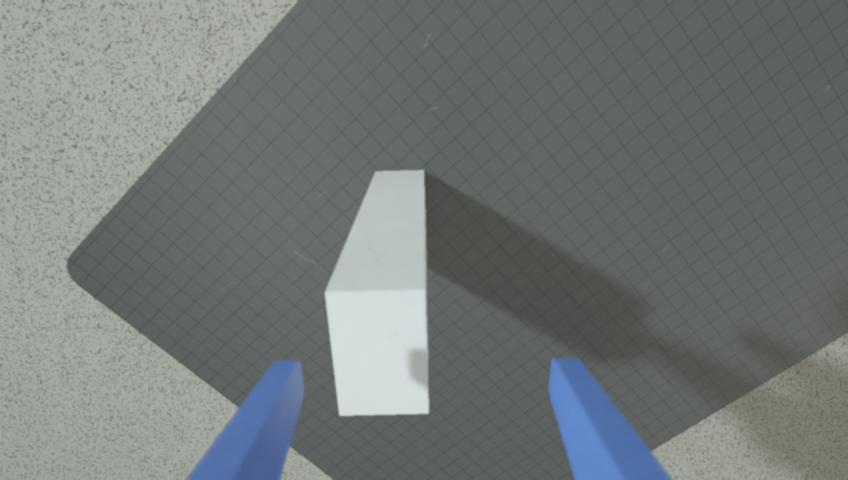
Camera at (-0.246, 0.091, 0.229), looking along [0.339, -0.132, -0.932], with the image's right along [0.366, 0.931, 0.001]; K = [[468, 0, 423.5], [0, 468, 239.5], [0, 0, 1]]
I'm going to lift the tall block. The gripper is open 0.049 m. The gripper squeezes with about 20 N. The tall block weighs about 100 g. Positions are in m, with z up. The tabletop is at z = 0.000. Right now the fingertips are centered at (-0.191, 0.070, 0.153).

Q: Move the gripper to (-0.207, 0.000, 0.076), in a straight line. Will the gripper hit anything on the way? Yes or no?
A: Yes

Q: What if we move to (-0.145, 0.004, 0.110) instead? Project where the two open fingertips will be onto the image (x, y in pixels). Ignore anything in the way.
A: (217, 461) and (364, 459)

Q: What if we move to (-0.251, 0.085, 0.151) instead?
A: (217, 44) and (536, 40)

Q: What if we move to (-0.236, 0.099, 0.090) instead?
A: (376, 81) and (549, 79)
